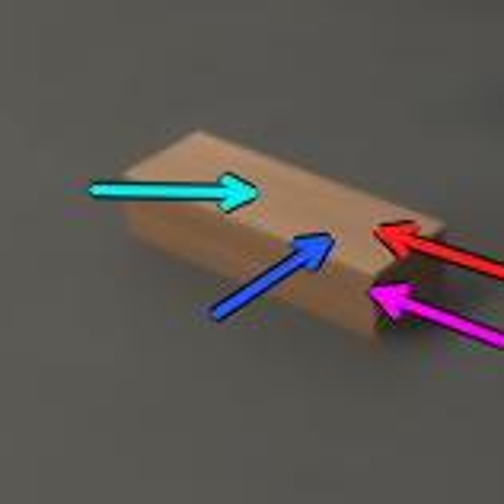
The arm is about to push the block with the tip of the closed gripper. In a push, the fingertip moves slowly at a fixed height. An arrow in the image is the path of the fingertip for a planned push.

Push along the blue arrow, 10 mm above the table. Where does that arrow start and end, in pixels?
From (216, 314) to (325, 241)

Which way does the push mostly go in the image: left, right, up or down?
right

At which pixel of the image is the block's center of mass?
(281, 229)

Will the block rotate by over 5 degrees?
Yes
